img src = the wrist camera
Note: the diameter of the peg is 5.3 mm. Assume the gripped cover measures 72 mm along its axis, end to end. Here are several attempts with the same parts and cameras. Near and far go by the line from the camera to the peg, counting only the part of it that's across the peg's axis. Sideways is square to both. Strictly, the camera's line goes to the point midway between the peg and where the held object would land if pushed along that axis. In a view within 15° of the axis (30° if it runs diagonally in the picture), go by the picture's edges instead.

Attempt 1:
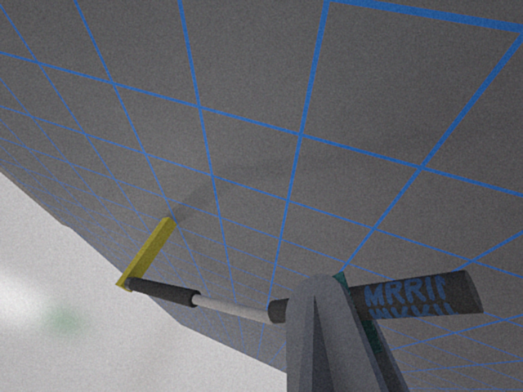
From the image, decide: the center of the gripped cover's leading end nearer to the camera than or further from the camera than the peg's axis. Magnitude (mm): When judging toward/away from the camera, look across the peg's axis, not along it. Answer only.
2.6 mm nearer
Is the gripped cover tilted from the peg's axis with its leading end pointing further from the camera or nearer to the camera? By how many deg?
8° further
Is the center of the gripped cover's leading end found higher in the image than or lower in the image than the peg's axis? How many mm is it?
2.7 mm higher
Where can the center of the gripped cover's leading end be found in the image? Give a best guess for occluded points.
[274, 311]
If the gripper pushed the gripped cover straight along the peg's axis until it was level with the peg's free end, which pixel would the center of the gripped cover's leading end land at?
[272, 311]
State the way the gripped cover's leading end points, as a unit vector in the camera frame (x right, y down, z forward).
[-0.71, 0.36, 0.61]

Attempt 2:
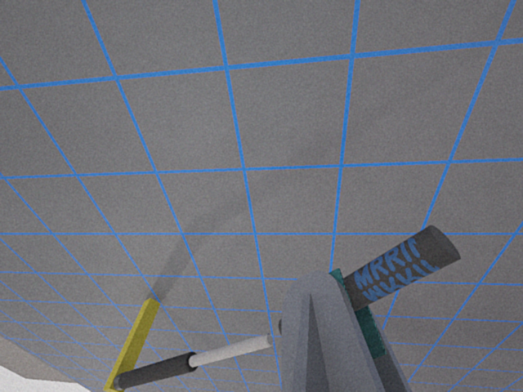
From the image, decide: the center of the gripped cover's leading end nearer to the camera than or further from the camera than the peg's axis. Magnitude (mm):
1.2 mm nearer
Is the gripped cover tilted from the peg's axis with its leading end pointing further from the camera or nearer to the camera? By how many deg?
12° further
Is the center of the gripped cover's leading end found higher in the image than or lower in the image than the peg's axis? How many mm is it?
2.2 mm higher
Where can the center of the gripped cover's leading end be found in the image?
[286, 329]
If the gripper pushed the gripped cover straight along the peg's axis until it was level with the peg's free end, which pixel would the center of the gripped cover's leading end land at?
[267, 334]
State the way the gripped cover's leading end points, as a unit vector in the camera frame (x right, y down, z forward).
[-0.55, 0.62, 0.56]
